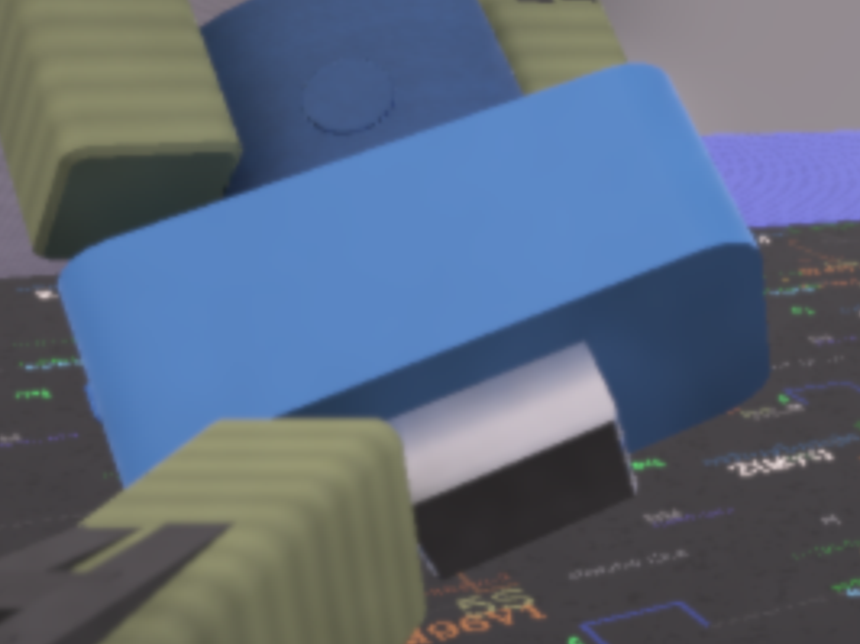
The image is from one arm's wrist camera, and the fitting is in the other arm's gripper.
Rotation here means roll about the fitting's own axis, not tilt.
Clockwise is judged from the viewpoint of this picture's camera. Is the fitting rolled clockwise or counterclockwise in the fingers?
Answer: counterclockwise
